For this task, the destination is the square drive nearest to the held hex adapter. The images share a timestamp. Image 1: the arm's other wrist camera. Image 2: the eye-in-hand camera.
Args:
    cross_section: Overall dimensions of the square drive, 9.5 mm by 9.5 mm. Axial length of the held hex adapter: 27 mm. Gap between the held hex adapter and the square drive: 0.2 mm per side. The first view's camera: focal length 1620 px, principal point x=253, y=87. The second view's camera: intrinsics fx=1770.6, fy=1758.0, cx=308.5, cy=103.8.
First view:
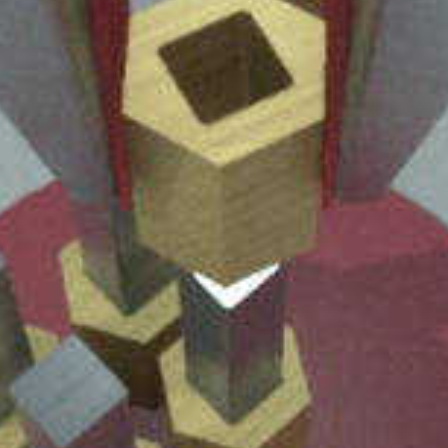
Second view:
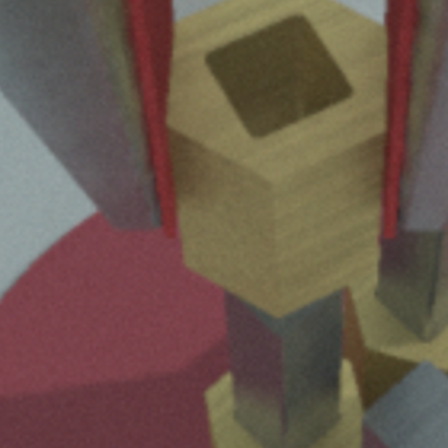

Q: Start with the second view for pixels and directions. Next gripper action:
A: Twist the held hex adapter 14.7° counterclockwise, as seen from its top. Then slide it straight on.
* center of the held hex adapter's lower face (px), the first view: x=228, y=201
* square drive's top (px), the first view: x=230, y=254
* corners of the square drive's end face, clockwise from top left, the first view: x=171, y=252, x=233, y=201, x=290, y=256, x=228, y=308
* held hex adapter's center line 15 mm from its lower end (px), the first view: x=227, y=130
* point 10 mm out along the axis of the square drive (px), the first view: x=229, y=213
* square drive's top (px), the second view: x=283, y=280
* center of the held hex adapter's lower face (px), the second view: x=282, y=221
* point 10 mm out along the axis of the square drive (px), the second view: x=282, y=235
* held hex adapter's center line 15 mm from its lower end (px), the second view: x=280, y=144
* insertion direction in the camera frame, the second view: [0.00, 0.53, 0.85]
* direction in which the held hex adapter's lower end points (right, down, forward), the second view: [0.00, 0.53, 0.85]
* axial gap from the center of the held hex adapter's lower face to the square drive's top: 1.29 cm
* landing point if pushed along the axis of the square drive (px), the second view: x=284, y=279
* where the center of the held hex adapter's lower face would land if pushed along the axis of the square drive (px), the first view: x=230, y=254
